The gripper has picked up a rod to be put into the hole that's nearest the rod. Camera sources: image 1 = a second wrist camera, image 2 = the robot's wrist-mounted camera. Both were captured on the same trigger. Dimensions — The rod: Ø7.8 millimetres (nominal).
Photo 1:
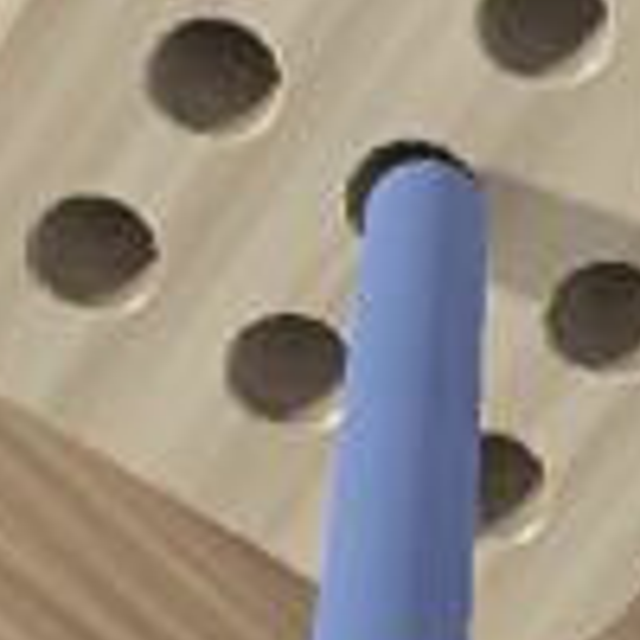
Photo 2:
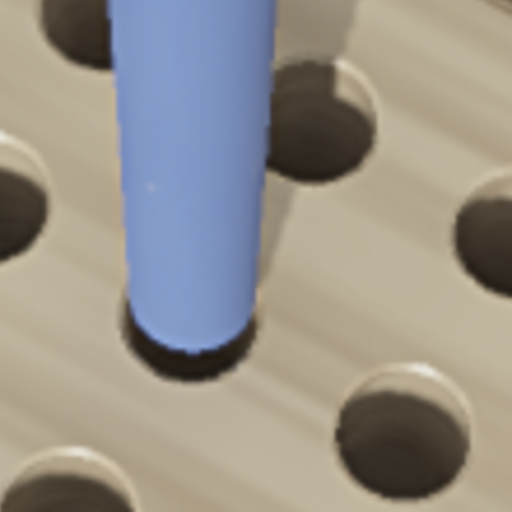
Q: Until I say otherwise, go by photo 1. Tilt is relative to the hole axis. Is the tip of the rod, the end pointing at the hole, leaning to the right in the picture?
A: No
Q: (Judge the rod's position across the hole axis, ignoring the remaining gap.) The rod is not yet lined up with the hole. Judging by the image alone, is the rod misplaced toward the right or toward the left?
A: Toward the right
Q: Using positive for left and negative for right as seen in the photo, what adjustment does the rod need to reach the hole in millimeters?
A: +1 mm
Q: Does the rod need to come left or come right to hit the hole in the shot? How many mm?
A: Left, 1 mm
